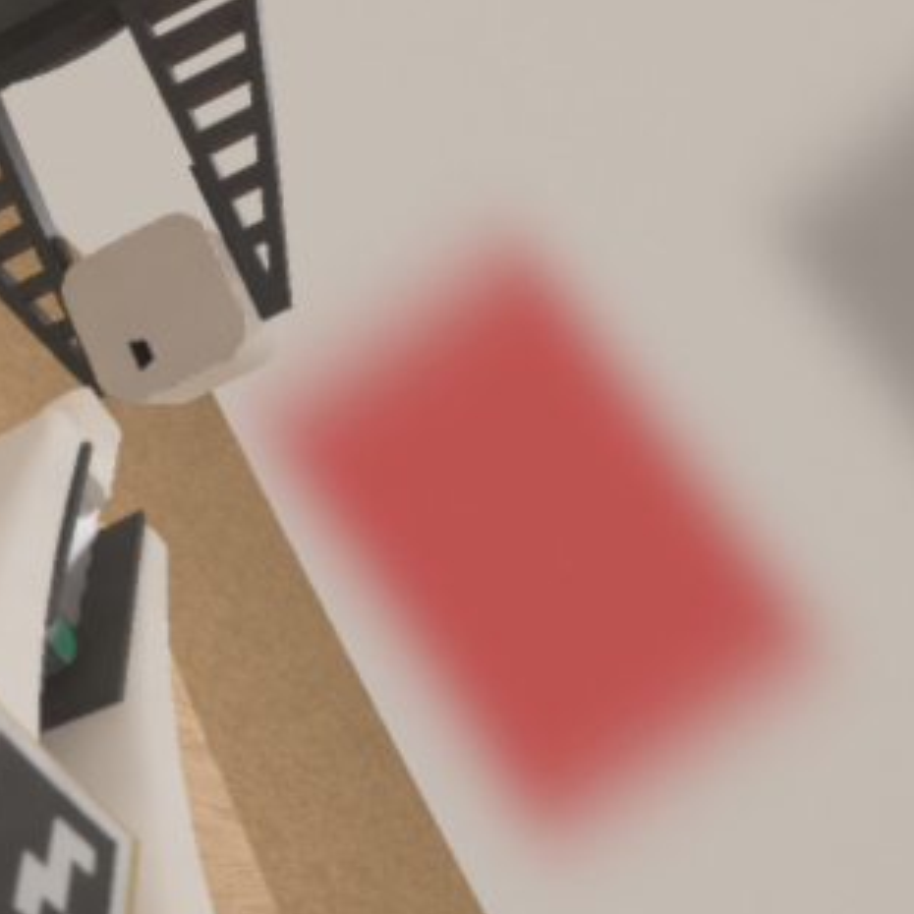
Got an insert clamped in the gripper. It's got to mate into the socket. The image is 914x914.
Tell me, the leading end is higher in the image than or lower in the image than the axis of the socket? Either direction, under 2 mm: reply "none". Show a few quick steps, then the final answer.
Leading end at (88, 394), socket at (142, 353)
Gap along the axis ≈ 25.3 mm
Pushed straight in, it lands at (137, 395)
Its miss has a component of 42.9 px toward the bottom of the picture
Scale that way ≈ 5.94 px/mm
Offset = 42.9 / 5.94 = 7.2 mm
So: Lower
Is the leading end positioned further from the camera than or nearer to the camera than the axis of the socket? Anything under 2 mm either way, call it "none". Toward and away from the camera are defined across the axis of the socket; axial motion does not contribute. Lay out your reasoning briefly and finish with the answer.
Leading end at (88, 394), socket at (142, 353)
Gap along the axis ≈ 25.3 mm
Pushed straight in, it lands at (137, 395)
Its miss has a component of 1.1 px further from the camera
Scale that way ≈ 5.71 px/mm
Offset = 1.1 / 5.71 = 0.2 mm
So: none
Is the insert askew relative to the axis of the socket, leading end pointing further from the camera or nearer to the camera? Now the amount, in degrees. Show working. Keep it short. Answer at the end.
Leading end at (88, 394)
10 mm back along its center line: (79, 428)
If it were straight, that would be at (64, 394)
The difference has a component of 14.7 px nearer to the camera
At about 6.88 px/mm, that's 14.7 / 6.88 = 2.1 mm
Its tail end leans asin(2.1 / 10) = 12° that way, so its leading end points further from the camera
So: 12° further
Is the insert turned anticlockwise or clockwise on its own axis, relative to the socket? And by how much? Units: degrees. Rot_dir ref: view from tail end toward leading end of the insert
6° anticlockwise
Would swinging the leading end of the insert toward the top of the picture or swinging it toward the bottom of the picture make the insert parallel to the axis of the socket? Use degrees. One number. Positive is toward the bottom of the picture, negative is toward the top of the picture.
+27
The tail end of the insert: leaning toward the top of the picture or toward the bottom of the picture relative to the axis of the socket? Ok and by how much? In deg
27° down
